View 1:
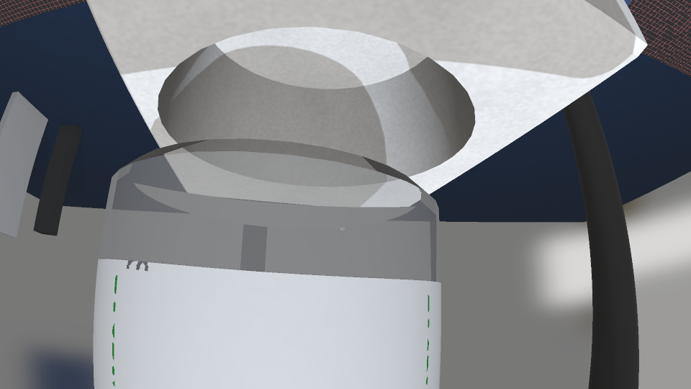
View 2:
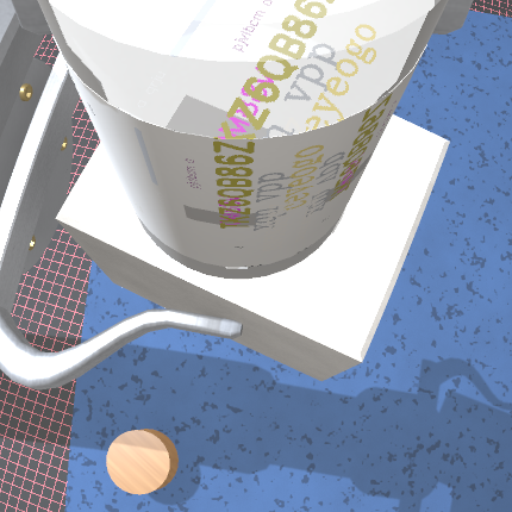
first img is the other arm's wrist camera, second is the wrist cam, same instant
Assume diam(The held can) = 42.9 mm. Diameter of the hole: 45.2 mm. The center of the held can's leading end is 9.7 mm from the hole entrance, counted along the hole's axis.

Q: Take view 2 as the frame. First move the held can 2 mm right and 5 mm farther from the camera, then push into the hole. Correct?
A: Yes. It's already straight, so go ahead.
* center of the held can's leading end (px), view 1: [274, 200]
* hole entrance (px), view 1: [314, 137]
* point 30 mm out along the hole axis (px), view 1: [306, 356]
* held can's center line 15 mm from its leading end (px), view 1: [267, 313]
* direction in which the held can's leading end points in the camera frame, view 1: [0.02, -0.96, 0.28]
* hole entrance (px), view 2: [246, 174]
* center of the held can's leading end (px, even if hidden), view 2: [239, 175]
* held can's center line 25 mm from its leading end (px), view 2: [239, 112]
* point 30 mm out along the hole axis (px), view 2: [248, 102]
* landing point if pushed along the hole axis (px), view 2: [239, 194]
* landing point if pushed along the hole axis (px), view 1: [280, 135]
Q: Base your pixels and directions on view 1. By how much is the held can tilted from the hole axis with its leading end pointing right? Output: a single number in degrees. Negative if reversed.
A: 0
